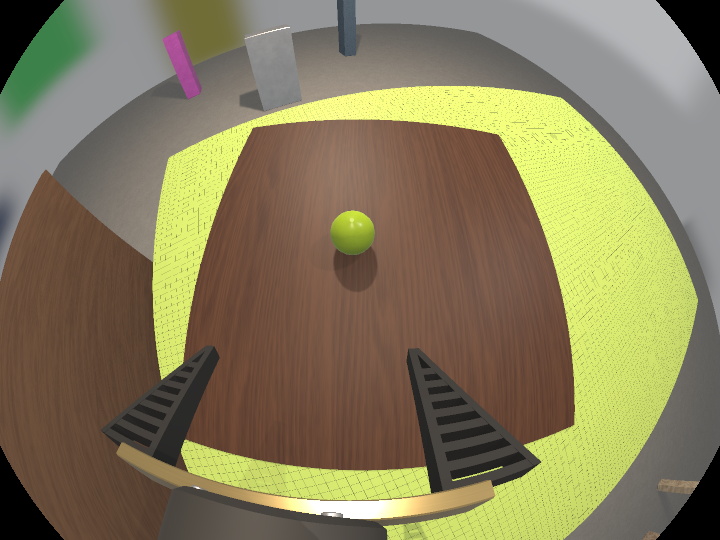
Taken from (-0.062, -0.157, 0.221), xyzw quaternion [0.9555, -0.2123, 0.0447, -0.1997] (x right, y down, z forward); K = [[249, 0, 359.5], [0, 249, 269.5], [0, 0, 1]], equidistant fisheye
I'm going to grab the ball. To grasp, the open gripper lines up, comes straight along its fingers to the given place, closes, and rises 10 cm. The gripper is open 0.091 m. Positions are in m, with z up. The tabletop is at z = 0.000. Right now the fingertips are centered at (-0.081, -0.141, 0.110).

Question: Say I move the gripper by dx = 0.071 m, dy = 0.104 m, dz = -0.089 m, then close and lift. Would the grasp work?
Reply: Yes.

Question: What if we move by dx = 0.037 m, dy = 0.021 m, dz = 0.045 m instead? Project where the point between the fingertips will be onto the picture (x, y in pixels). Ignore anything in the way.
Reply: (361, 233)

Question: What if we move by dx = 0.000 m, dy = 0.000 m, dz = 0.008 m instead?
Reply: (301, 356)

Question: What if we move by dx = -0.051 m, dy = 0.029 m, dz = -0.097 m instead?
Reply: (263, 355)

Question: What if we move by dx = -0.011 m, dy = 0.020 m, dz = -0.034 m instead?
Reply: (288, 337)

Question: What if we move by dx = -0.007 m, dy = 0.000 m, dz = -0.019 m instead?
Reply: (301, 364)

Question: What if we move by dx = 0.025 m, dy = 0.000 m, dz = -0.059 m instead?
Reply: (357, 348)

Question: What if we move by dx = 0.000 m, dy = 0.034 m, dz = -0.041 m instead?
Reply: (298, 312)

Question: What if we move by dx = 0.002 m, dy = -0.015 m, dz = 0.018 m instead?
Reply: (313, 388)
